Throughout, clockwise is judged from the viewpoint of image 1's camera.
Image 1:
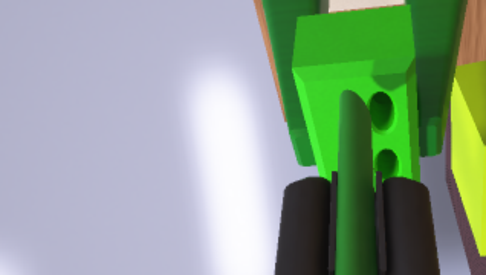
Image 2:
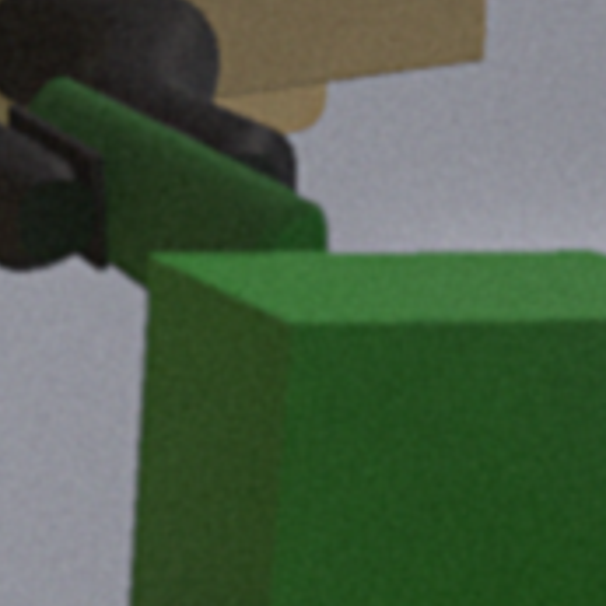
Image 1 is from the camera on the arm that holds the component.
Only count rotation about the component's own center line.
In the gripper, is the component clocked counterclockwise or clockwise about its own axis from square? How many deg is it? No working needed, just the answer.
22° counterclockwise
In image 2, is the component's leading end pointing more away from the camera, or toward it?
Toward
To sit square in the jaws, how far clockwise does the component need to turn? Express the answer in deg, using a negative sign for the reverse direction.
+22
